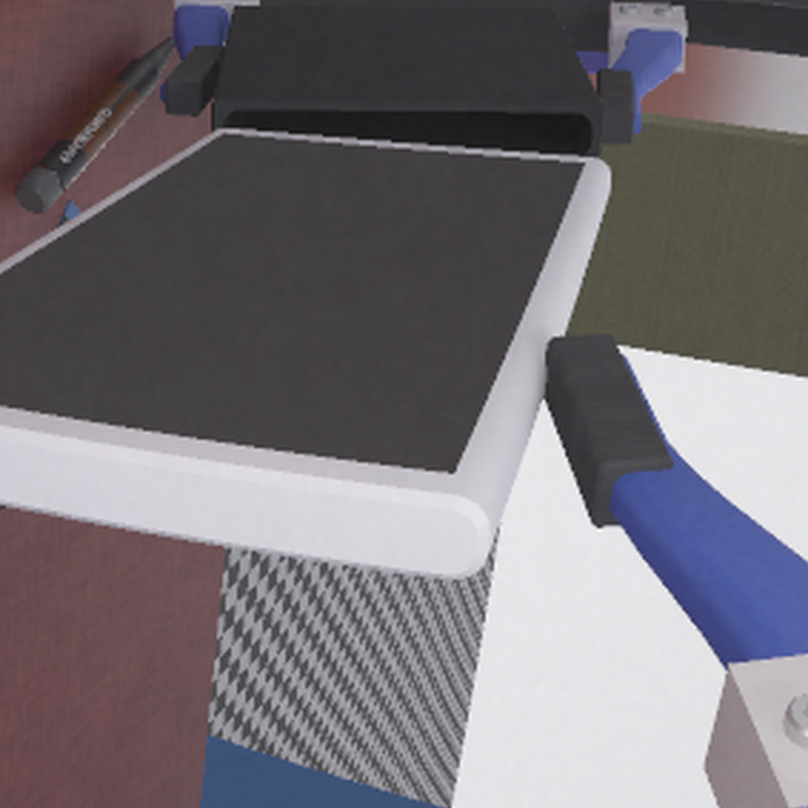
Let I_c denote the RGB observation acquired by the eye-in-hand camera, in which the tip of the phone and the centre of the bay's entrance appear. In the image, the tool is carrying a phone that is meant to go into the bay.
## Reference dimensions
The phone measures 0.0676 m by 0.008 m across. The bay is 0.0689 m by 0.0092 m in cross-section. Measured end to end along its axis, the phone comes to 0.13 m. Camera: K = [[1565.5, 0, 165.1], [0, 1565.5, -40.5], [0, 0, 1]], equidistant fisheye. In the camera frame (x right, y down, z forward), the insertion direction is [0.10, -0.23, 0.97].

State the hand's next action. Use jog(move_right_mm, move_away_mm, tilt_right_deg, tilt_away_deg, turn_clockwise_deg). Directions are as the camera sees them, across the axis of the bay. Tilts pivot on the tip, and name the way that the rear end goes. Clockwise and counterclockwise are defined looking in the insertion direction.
jog(1.1, 6.5, 13, 10, 0)
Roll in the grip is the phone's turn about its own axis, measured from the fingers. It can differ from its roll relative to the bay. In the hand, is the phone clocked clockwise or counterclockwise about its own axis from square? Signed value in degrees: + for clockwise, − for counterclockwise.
2
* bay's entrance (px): (408, 135)
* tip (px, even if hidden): (405, 165)
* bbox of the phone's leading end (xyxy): [217, 134, 602, 197]
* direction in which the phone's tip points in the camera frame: [0.34, -0.09, 0.93]
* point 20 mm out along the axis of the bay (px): (413, 174)
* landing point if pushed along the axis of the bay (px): (397, 102)
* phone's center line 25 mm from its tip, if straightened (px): (412, 226)
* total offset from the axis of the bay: 6.6 mm
